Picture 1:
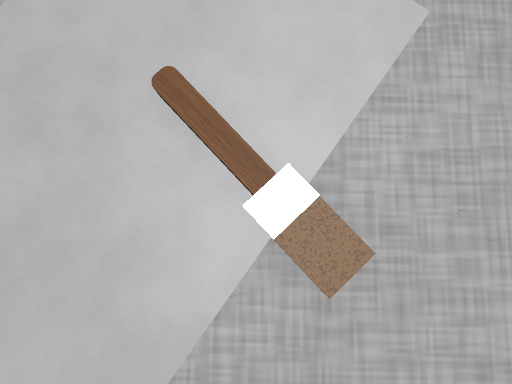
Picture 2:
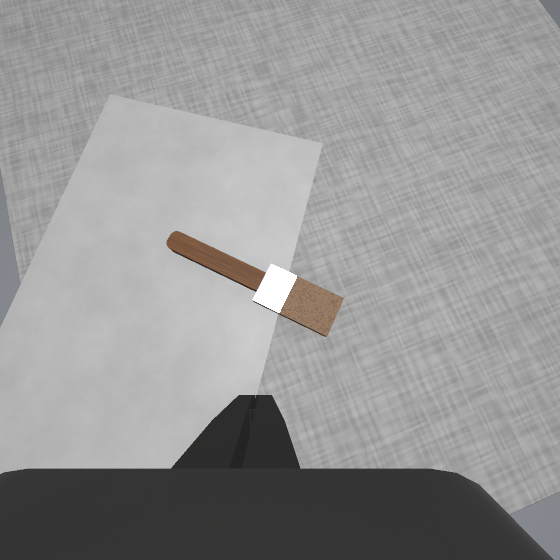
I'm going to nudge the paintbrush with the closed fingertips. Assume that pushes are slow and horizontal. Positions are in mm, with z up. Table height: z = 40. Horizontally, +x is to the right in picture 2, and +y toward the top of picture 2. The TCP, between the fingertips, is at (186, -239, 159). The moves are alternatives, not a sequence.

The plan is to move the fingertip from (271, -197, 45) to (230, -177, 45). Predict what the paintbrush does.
It slides along with almost no turn.

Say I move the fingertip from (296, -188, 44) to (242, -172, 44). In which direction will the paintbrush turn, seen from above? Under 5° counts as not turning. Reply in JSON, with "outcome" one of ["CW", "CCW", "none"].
{"outcome": "none"}

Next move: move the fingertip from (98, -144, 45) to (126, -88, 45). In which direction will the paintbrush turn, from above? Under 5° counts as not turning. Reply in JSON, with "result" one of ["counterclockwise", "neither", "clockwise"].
{"result": "clockwise"}

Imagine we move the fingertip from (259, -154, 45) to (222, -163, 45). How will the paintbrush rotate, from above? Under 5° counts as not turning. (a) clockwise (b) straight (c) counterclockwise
a

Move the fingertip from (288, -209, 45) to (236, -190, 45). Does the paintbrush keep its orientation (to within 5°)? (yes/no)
yes

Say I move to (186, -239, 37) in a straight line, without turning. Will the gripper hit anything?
Yes.
